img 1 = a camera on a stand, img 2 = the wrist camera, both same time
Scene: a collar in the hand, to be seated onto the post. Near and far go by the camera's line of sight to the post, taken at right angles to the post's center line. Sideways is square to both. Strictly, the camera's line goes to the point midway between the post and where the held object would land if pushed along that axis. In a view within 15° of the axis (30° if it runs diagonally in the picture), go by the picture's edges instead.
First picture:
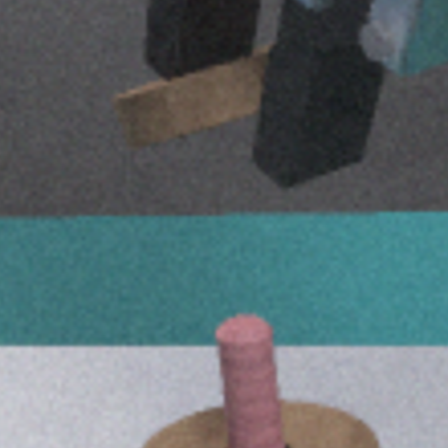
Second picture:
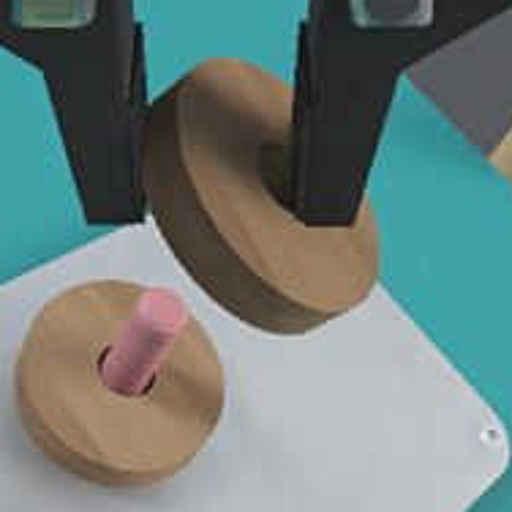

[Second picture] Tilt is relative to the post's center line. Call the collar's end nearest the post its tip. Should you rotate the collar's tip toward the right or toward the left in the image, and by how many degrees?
Toward the right, 20°
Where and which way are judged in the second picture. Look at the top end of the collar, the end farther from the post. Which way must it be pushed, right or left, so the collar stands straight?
Left
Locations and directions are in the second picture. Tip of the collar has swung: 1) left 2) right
1
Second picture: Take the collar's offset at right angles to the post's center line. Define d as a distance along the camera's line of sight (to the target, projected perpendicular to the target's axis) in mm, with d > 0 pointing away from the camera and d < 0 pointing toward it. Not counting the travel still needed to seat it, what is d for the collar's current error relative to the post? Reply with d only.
-3.6
